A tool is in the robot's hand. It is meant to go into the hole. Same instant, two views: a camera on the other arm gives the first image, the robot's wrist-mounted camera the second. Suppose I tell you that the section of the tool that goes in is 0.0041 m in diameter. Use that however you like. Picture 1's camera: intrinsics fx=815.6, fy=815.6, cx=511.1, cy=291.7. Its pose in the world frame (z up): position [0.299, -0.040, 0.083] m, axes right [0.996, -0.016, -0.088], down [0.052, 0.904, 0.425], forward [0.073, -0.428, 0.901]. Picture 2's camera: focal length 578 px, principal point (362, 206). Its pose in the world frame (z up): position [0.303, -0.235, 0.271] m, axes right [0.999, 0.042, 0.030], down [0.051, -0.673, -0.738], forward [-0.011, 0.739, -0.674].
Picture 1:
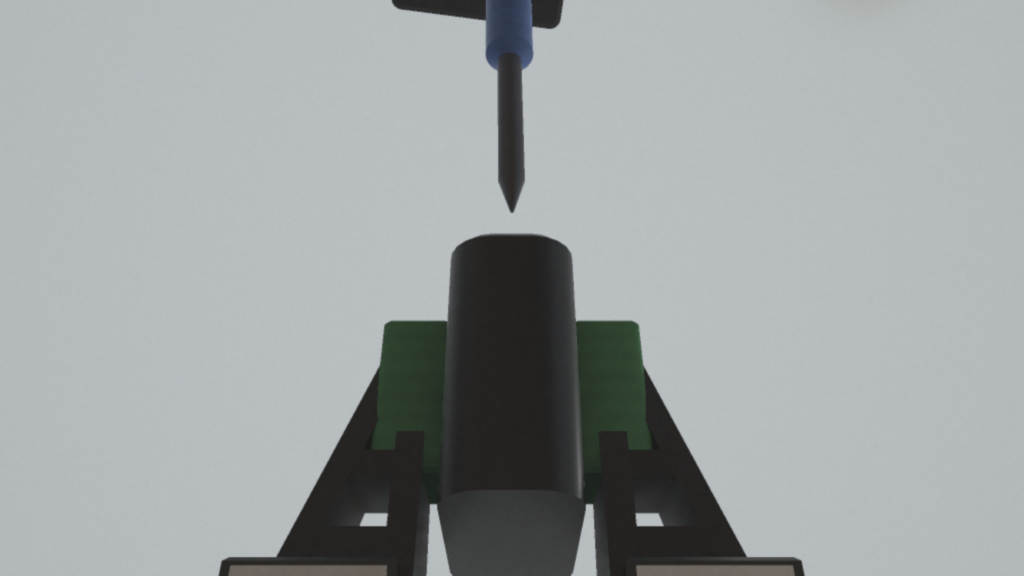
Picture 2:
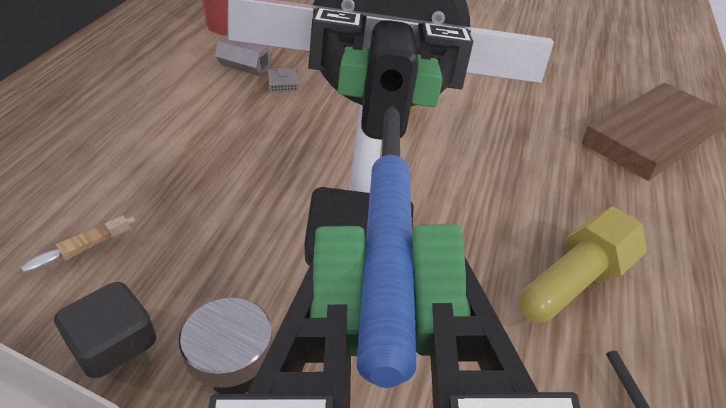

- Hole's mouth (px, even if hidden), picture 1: (511, 321)
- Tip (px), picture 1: (512, 211)
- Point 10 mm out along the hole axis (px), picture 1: (511, 262)
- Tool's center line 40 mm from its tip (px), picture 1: (509, 36)
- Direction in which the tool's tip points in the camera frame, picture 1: [0.01, 0.82, -0.57]
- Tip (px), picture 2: (392, 106)
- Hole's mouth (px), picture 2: (391, 80)
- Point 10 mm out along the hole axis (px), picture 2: (391, 92)
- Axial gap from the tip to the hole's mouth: 19.3 mm
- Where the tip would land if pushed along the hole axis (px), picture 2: (391, 81)
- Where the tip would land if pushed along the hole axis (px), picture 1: (512, 320)
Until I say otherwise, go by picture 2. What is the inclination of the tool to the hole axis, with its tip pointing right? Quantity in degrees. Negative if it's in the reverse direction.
1
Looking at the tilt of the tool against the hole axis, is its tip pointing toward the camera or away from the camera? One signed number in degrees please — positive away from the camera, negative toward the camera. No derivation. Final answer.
-1
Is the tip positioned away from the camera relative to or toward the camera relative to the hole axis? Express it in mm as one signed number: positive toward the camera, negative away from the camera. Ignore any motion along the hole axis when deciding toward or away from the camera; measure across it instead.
-0.3
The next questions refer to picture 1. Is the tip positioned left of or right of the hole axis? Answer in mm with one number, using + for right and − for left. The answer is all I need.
0.1
